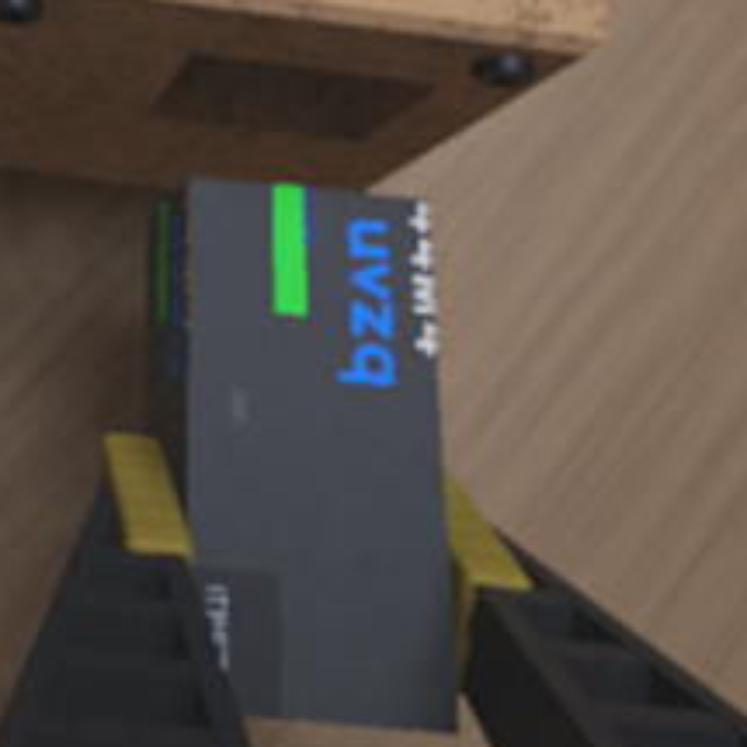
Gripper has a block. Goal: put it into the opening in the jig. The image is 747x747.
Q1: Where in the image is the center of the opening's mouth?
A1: [282, 101]
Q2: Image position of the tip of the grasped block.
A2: [277, 210]
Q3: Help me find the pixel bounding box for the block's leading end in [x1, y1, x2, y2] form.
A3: [147, 177, 427, 238]
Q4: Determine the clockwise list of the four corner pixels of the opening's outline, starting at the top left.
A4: [190, 52], [442, 85], [361, 143], [145, 115]
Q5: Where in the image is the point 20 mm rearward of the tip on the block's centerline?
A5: [281, 456]
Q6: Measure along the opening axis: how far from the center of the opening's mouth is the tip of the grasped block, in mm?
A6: 8.5 mm
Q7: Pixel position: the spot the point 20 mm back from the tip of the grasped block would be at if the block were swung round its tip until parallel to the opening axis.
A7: [272, 455]
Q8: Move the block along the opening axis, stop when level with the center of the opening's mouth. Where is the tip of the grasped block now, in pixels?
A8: [279, 115]
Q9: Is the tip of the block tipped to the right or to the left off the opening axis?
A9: left
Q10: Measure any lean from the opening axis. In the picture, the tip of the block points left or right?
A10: left
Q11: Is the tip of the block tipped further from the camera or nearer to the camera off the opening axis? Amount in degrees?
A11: 1° nearer
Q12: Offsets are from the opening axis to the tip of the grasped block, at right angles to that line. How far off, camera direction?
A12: 4.6 mm too far from the camera.
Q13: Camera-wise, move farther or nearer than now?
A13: Nearer
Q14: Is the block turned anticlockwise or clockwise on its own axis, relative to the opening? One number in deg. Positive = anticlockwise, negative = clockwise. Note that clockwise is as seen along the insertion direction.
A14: 0
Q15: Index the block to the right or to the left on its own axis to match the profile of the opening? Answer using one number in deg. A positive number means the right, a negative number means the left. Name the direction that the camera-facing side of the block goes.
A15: 0
